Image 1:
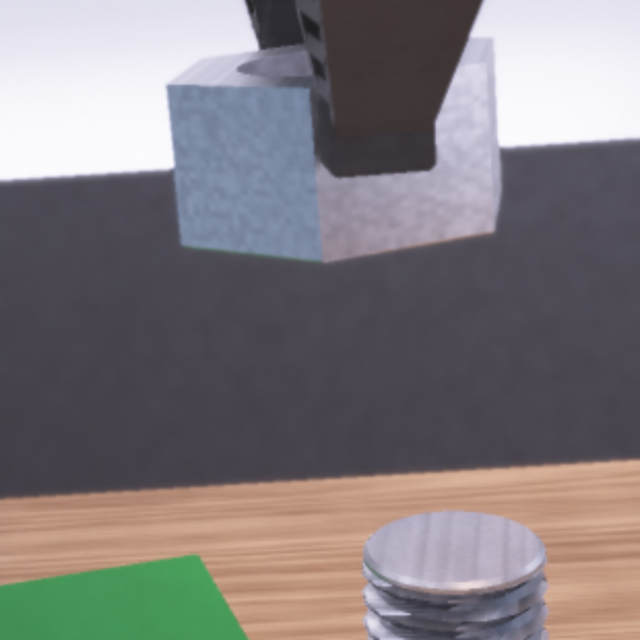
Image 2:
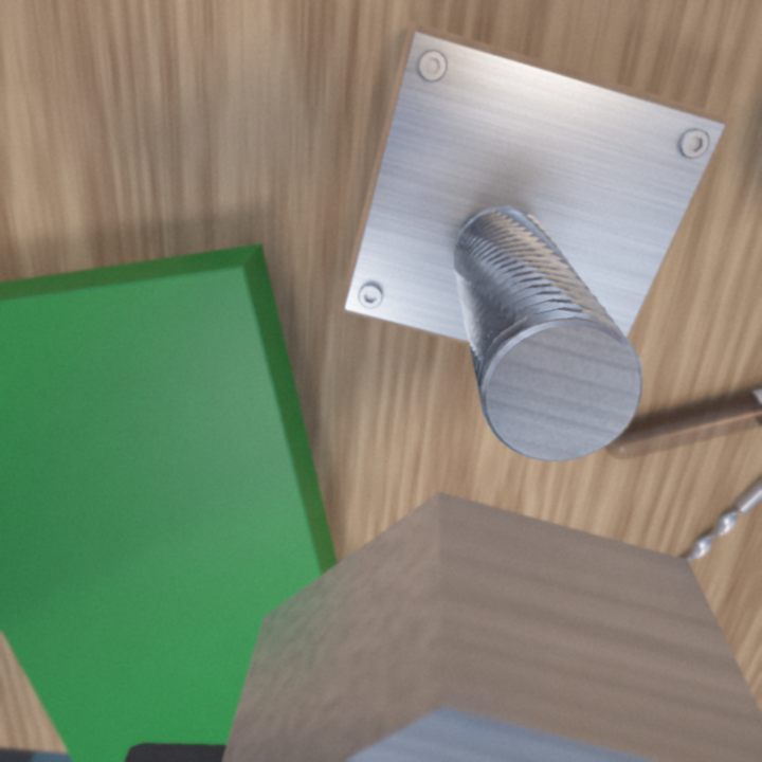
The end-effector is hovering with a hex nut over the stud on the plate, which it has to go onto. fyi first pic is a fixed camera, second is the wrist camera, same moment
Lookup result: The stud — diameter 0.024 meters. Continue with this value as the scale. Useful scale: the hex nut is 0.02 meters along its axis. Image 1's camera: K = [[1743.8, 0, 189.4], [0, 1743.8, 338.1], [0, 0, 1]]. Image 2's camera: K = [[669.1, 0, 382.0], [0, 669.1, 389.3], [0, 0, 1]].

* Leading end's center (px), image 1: x=345, y=219
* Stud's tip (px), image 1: x=453, y=545
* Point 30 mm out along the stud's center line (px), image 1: x=447, y=320
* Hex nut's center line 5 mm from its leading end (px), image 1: x=343, y=181
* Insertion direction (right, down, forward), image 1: [0.07, 0.95, 0.30]
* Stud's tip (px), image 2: x=562, y=396
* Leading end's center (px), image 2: x=485, y=670
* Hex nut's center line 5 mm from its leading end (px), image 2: x=489, y=716
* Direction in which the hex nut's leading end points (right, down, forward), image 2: [0.07, -0.47, 0.88]
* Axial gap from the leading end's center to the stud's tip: 40 mm
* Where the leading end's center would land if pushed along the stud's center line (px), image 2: x=460, y=452
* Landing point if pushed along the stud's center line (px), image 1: x=358, y=509
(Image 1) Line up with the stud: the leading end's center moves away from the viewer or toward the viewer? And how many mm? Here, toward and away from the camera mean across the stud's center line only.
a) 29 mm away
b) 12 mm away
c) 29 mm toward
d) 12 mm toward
d
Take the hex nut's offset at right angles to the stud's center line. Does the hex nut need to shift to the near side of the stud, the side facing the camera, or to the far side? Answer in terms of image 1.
near
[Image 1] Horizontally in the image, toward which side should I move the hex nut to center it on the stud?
The right.
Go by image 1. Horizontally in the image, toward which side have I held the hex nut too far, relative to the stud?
The left.
